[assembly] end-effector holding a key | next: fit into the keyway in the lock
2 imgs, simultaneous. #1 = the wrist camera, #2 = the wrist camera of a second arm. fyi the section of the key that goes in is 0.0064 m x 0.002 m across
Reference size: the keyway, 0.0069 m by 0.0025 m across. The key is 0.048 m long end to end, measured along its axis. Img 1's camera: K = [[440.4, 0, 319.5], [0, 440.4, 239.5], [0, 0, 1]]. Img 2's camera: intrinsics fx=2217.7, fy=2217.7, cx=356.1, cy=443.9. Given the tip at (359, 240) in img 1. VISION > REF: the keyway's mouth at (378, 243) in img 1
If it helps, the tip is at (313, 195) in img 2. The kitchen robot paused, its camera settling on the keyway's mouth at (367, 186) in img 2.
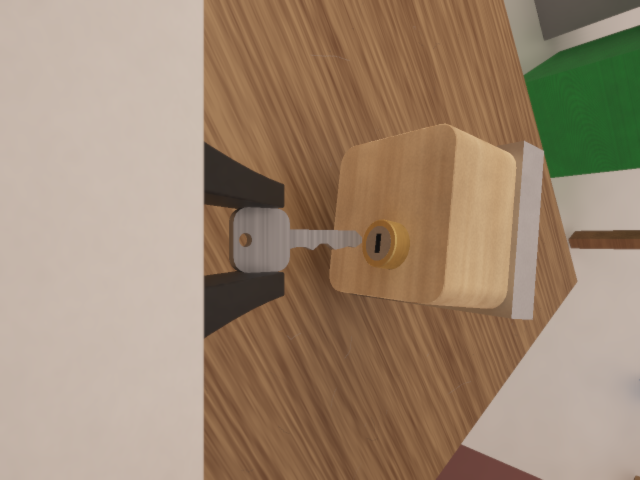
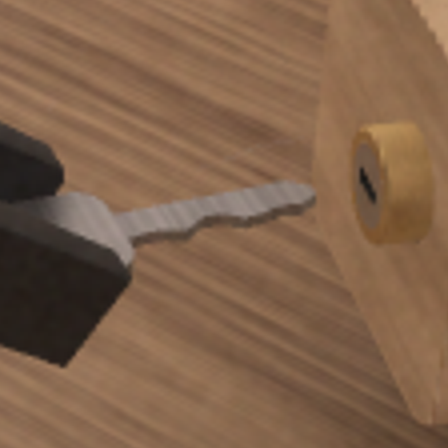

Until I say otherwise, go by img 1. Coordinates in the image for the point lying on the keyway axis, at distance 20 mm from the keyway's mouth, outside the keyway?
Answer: (334, 235)
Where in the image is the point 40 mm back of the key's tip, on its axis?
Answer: (256, 240)
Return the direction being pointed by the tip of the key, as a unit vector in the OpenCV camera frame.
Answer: [0.80, 0.00, 0.60]
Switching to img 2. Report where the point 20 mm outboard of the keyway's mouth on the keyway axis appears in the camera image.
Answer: (232, 200)
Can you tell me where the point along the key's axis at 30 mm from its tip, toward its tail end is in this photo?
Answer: (114, 235)
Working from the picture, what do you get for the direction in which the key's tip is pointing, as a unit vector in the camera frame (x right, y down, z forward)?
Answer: [0.90, -0.22, 0.38]
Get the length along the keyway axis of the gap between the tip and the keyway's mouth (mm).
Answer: 8.1 mm
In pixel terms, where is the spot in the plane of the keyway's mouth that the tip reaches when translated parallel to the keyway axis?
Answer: (367, 189)
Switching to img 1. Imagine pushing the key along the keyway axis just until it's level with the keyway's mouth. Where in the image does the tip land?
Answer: (376, 243)
